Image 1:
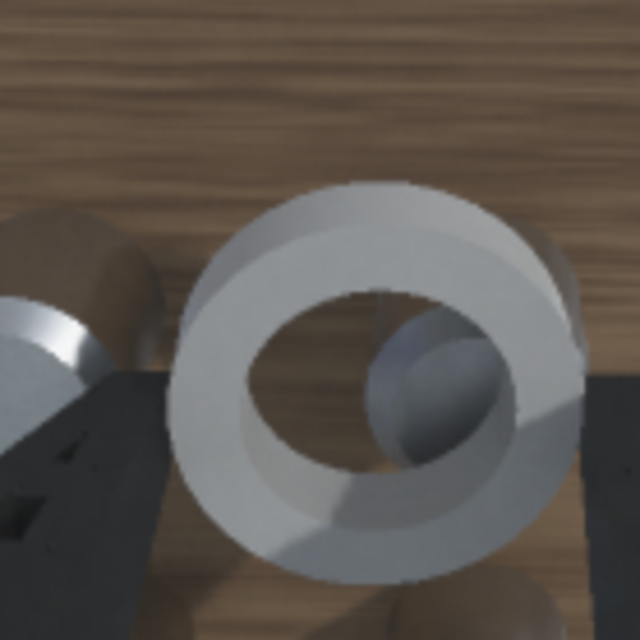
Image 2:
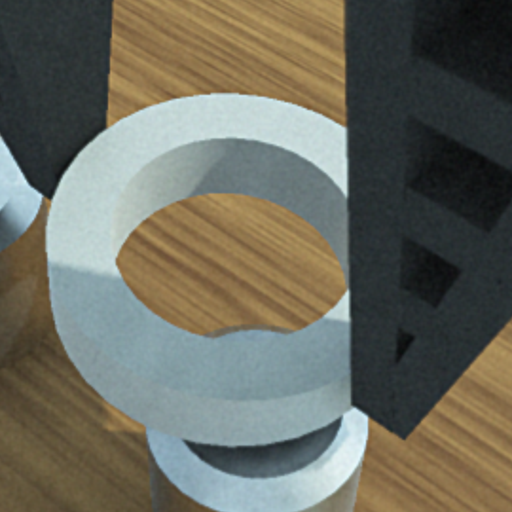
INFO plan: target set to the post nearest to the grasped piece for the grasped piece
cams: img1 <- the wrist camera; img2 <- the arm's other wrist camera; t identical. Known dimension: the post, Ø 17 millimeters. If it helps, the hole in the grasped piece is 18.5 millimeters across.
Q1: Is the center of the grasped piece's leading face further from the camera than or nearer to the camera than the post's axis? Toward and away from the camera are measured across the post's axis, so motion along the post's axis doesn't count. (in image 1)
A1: Nearer

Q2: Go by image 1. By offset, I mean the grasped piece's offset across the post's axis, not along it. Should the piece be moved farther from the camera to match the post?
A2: Yes

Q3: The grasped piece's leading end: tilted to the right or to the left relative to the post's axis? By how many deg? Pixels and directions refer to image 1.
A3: Left, 5°

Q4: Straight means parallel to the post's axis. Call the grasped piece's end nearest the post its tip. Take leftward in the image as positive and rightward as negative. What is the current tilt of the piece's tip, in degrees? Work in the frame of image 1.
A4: 5°

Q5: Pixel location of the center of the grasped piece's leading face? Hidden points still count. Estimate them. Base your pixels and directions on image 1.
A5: (375, 363)

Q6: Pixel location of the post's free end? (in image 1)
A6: (479, 415)

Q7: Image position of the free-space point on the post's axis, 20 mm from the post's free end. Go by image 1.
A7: (480, 584)

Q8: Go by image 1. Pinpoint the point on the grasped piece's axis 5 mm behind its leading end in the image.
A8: (378, 399)

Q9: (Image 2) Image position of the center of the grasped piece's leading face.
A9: (229, 286)

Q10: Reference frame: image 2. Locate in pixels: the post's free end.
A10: (257, 401)

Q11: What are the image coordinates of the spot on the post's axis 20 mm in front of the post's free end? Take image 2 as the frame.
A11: (265, 230)

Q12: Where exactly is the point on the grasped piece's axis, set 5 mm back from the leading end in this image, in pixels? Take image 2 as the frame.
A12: (234, 249)

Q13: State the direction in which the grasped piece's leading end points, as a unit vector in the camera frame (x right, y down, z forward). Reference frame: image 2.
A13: [-0.06, 0.59, 0.80]

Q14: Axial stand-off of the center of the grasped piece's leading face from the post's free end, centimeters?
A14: 0.23 cm

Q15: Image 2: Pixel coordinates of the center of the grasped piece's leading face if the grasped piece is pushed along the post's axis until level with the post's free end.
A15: (228, 303)

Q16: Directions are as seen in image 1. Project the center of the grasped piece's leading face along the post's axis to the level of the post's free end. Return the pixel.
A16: (377, 347)

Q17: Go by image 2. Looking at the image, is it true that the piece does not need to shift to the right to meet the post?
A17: No

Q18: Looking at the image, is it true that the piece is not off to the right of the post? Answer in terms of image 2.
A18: Yes
